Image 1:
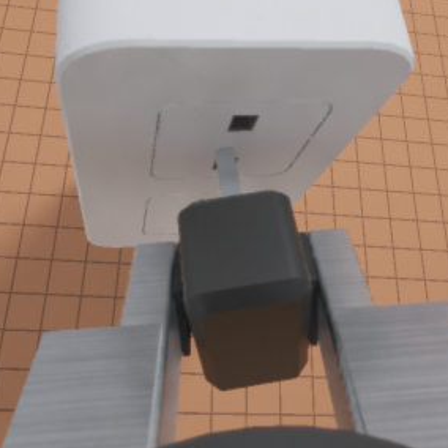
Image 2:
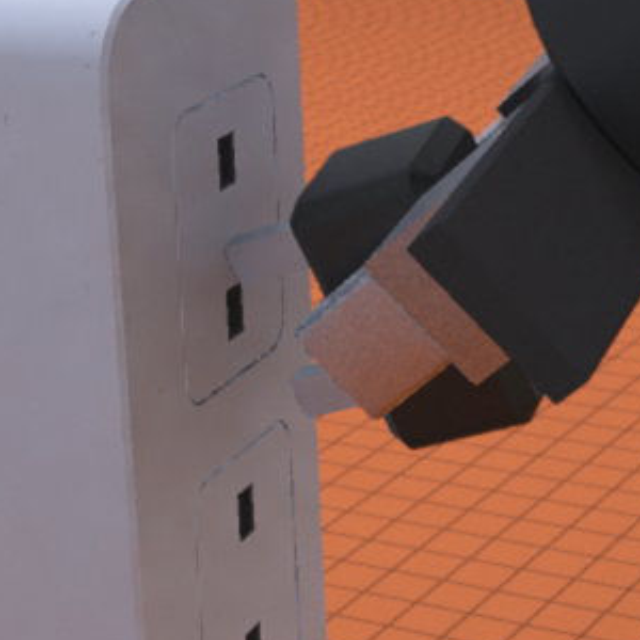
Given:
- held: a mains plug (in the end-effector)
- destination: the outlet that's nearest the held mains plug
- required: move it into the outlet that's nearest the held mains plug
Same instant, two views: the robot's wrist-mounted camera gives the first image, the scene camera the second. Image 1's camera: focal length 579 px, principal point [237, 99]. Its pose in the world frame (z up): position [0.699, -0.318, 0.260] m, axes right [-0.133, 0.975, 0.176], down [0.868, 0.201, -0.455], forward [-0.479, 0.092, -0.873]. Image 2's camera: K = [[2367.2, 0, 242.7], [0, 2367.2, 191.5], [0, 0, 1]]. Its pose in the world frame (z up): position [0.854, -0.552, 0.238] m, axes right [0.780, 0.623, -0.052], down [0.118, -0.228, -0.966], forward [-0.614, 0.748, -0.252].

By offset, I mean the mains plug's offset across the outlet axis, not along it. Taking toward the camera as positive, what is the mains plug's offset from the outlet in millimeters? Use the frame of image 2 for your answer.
-5.0 mm

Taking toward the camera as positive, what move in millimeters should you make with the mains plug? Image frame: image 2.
5.0 mm

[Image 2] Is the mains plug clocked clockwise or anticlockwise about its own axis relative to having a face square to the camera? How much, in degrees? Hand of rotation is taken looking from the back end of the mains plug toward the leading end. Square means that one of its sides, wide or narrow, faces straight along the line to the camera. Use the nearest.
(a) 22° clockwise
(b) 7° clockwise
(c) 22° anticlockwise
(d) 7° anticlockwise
c

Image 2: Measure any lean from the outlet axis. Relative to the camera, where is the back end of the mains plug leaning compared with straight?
Toward the camera

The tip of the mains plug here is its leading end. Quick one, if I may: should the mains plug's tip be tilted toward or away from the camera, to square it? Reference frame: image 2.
Toward

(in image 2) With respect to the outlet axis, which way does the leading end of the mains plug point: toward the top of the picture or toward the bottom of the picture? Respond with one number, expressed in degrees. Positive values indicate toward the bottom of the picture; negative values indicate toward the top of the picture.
18

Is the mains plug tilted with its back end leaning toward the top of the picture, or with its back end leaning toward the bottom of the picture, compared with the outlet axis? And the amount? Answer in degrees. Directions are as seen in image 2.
up, 18°

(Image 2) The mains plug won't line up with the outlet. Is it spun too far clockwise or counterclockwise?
It's spun 12° too far counterclockwise.
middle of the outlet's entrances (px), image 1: [233, 145]
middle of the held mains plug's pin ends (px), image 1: [228, 186]
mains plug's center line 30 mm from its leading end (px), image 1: [248, 310]
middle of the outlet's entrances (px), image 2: [230, 236]
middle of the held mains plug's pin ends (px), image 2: [268, 328]
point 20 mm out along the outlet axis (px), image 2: [362, 246]
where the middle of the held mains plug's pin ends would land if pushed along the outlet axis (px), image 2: [238, 326]
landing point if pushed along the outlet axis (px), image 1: [226, 167]

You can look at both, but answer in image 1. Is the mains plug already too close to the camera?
No

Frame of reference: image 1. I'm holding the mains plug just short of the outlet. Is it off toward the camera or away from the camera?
It's off away from the camera.
